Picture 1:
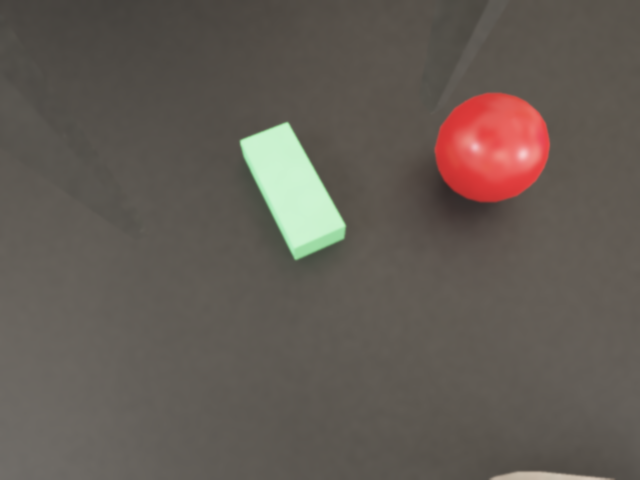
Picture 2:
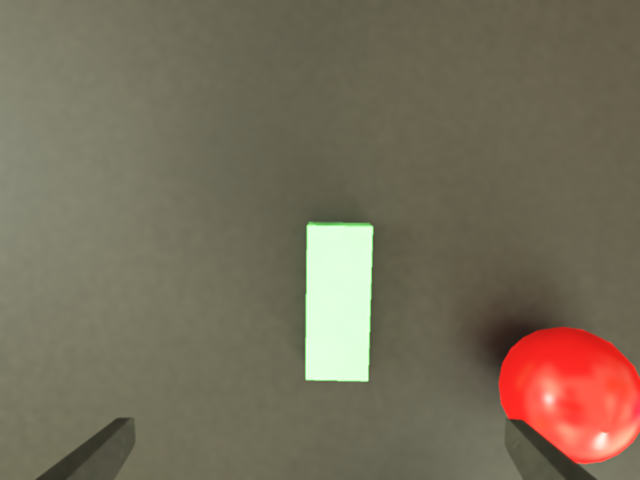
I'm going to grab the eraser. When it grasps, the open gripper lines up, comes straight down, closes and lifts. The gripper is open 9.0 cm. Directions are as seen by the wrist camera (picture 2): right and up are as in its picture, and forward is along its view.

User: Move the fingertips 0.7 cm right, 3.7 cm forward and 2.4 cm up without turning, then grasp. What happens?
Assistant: The fingers miss it, and close on air.
